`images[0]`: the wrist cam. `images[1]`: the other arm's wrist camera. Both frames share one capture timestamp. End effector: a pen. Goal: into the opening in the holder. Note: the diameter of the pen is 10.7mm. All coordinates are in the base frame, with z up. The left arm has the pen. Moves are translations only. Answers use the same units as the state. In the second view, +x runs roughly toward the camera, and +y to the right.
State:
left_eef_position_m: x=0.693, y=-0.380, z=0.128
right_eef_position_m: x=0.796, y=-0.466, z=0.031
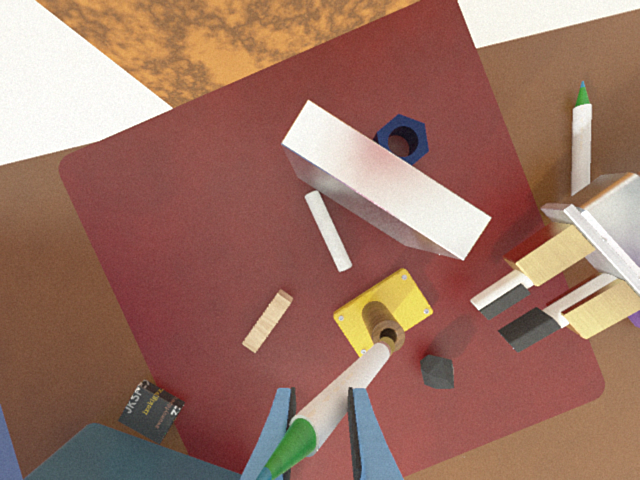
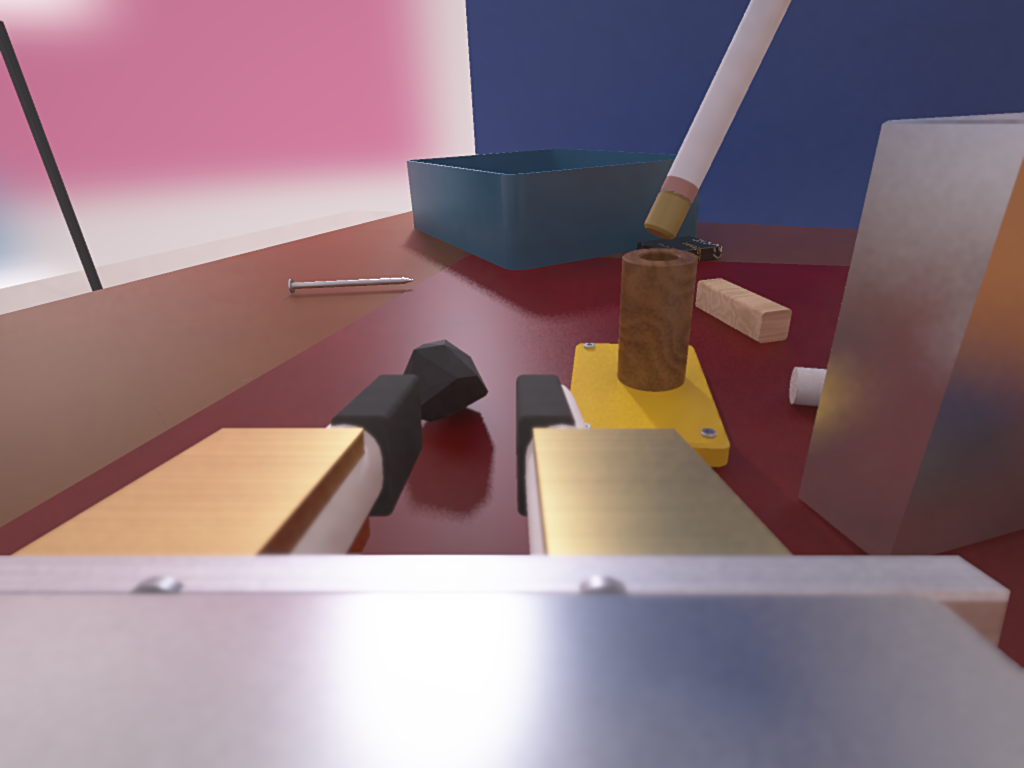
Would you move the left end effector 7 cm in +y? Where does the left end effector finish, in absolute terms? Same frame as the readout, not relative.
x=0.693, y=-0.310, z=0.128
